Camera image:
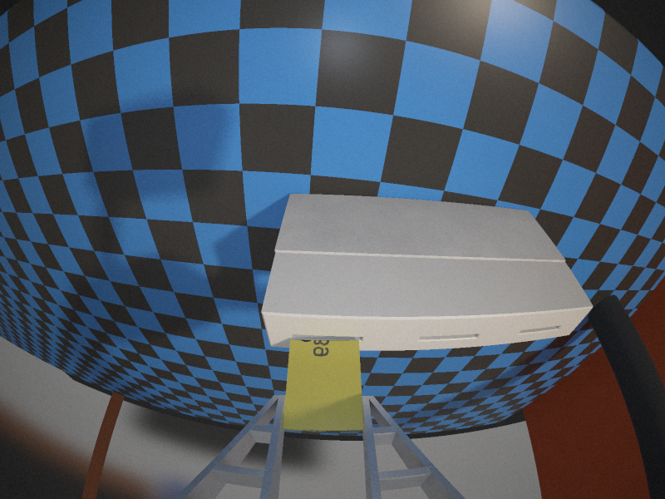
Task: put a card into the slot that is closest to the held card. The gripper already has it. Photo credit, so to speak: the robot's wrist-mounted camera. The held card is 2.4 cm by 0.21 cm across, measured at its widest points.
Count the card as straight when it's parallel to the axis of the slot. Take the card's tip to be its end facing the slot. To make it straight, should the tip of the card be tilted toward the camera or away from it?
The tip should be tilted 4.0° away from the camera.
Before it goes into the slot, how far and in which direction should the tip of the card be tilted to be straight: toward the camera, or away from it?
4.0° away from the camera
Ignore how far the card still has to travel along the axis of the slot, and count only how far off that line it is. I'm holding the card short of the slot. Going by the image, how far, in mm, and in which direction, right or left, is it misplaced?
0.8 mm, left
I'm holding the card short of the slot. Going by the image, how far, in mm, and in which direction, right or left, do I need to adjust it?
0.8 mm, right
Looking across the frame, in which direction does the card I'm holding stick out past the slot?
To the left.
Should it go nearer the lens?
Yes
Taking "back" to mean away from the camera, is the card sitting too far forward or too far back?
too far back
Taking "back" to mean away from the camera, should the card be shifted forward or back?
forward
